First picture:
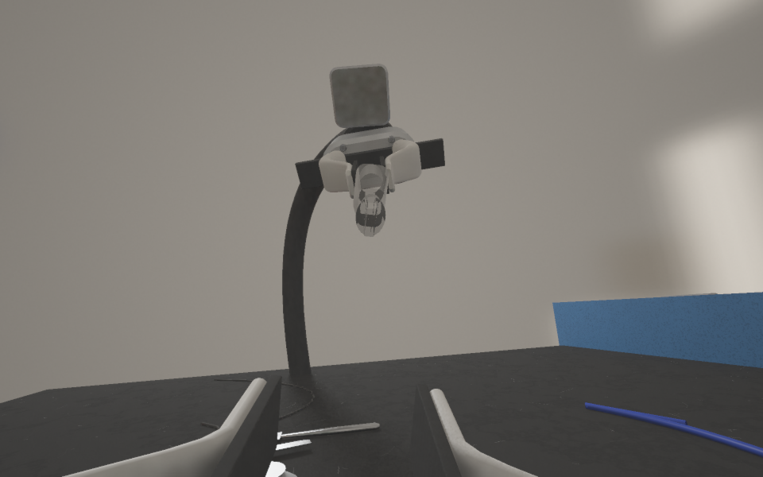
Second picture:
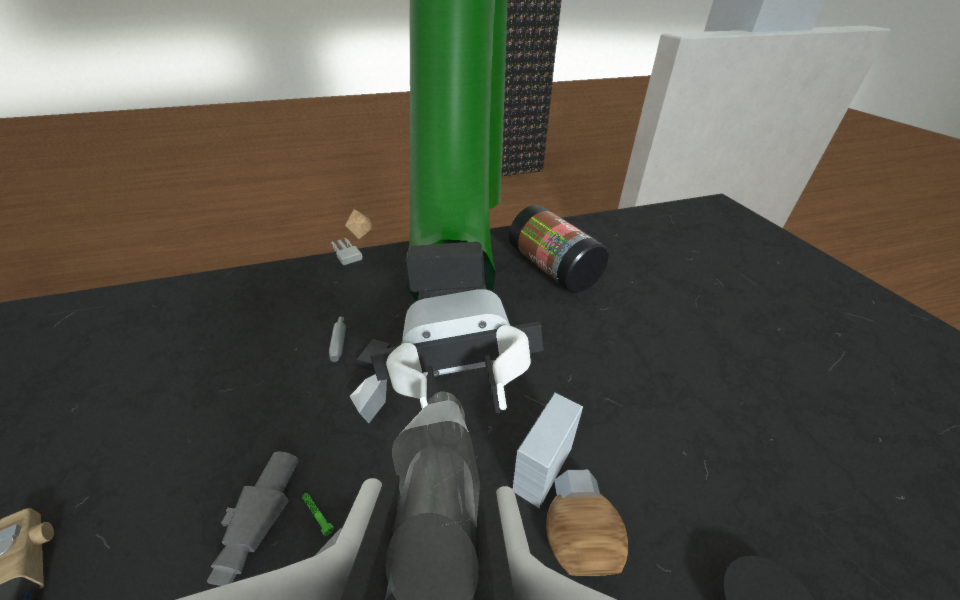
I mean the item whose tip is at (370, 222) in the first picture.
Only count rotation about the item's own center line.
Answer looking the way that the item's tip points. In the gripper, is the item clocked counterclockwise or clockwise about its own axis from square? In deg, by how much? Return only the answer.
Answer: Counterclockwise, 16°
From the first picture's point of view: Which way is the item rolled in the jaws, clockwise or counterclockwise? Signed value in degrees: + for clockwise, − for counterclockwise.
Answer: 16
